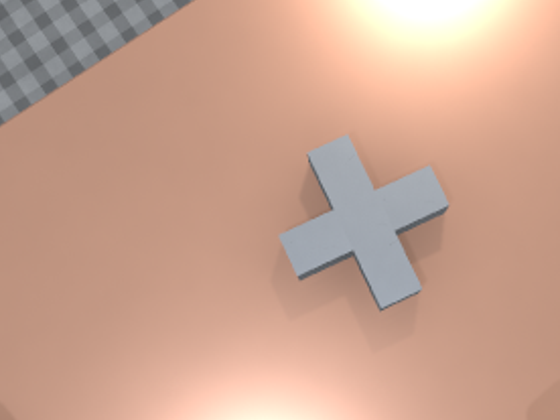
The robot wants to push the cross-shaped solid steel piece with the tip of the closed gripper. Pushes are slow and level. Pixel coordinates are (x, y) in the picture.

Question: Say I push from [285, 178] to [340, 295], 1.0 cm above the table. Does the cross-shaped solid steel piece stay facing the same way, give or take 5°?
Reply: No.
